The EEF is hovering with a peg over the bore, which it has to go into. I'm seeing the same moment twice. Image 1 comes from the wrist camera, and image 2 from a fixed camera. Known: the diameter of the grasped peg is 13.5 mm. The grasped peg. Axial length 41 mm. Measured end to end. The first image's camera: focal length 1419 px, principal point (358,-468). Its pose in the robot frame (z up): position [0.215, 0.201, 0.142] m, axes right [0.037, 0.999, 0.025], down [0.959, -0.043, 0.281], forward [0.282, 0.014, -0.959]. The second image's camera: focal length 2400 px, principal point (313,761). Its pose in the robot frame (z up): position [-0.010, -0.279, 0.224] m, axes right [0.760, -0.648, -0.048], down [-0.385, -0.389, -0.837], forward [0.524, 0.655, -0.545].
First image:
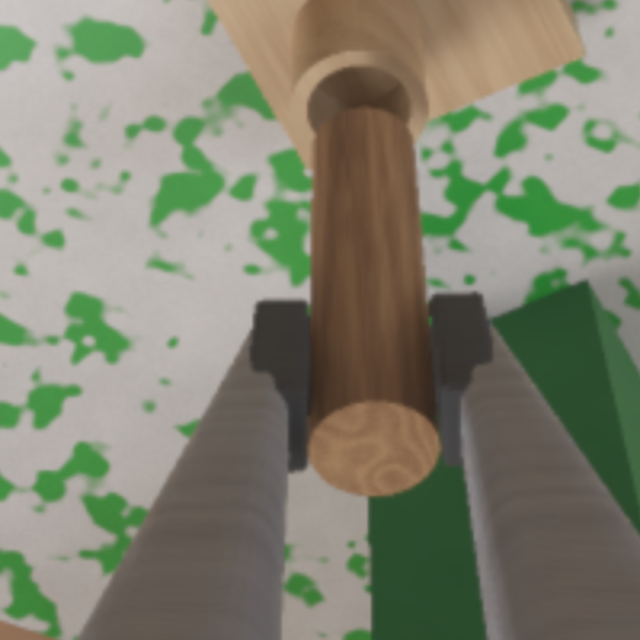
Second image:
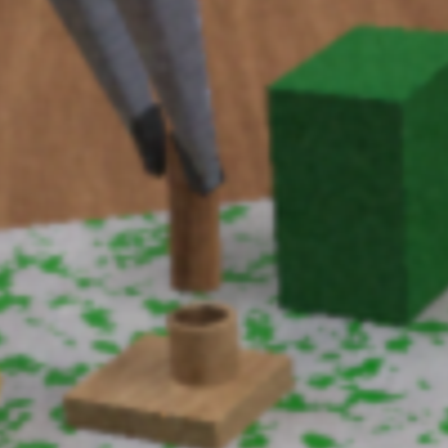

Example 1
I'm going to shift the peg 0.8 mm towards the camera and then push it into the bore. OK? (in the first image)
Not yet. That move goes the wrong way. Tilt the peg's back end 3 degrees towards the camera, pivoting on its tip. Shift the peg 0.8 mm away from the camera. Then slide it straight in.
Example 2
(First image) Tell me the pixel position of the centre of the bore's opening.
(359,110)
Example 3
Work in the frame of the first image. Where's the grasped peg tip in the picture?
(363,149)
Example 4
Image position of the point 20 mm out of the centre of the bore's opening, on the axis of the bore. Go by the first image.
(363,219)
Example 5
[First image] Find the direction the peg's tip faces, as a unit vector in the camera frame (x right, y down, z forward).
[-0.02, -0.34, 0.94]
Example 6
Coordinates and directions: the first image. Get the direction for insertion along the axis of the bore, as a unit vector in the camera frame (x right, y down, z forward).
[-0.03, -0.28, 0.96]
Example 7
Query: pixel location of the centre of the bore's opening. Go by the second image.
(201,316)
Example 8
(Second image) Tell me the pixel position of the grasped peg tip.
(195,285)
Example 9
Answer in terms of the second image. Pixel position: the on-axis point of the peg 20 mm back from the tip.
(193,210)
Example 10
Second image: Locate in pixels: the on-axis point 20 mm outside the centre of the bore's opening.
(195,243)
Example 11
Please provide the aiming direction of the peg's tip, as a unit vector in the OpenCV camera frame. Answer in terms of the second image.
[0.00, 0.86, 0.51]
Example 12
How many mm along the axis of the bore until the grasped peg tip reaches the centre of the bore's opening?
8.7 mm
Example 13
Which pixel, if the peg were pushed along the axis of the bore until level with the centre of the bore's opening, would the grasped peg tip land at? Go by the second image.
(198,316)
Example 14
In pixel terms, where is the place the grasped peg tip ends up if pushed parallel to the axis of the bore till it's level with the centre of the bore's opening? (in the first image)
(361,104)
